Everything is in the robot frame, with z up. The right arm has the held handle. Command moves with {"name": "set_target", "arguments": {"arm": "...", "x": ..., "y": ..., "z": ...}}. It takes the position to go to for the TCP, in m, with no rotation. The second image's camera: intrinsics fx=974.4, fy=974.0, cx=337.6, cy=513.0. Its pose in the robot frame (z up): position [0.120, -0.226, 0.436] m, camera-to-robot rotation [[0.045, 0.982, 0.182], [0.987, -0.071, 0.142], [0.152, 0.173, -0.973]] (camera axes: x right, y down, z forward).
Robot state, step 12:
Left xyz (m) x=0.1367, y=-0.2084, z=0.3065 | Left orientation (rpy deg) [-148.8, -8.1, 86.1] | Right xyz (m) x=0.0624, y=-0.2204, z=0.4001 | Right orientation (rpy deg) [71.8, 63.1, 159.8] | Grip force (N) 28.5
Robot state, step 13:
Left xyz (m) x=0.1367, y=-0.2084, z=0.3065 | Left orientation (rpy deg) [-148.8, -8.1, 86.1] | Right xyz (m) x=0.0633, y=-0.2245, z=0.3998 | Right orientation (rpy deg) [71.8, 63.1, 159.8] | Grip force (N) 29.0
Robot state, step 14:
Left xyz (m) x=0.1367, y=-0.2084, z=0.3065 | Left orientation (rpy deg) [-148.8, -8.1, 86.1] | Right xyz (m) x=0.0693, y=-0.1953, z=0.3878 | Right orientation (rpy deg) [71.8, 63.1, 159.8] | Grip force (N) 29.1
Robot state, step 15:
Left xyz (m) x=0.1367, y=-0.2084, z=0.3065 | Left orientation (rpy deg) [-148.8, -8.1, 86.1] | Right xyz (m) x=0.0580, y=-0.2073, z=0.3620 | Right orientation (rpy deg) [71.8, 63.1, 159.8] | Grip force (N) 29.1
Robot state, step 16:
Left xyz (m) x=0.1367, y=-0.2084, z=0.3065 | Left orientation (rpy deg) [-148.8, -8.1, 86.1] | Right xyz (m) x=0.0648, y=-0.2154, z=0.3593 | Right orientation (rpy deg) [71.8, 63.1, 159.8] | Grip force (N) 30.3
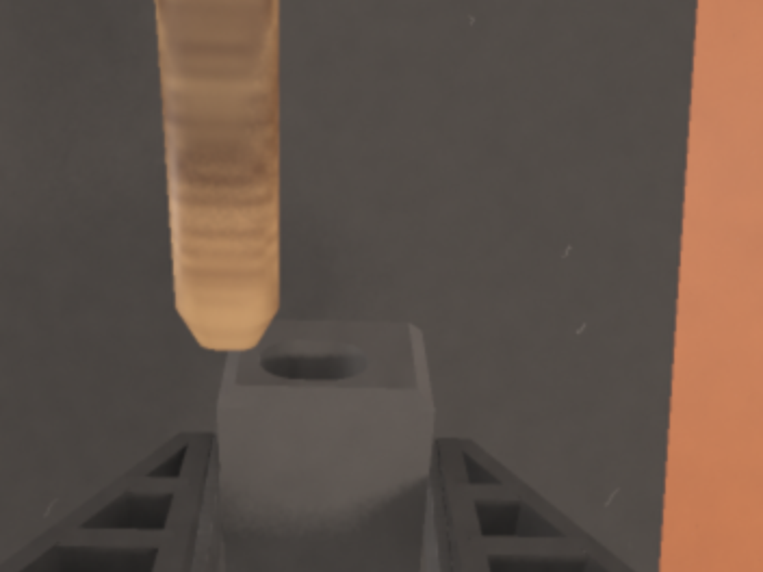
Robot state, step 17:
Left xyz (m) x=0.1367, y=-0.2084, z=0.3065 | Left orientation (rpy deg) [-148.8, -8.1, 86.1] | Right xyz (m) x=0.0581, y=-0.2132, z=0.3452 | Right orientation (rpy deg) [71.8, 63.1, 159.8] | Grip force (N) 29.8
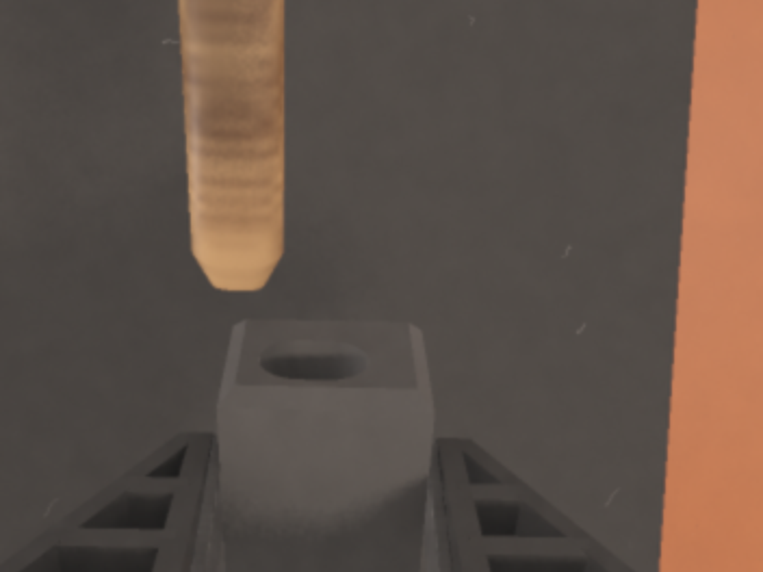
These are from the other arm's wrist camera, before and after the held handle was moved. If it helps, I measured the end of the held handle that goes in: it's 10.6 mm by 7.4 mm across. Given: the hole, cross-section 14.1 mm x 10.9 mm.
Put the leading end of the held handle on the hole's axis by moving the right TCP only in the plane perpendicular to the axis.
{"name": "set_target", "arguments": {"arm": "right", "x": 0.0585, "y": -0.2041, "z": 0.3460}}
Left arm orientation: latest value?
[-148.8, -8.1, 86.1]
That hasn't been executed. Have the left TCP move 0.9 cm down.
{"name": "set_target", "arguments": {"arm": "left", "x": 0.1367, "y": -0.2084, "z": 0.2975}}
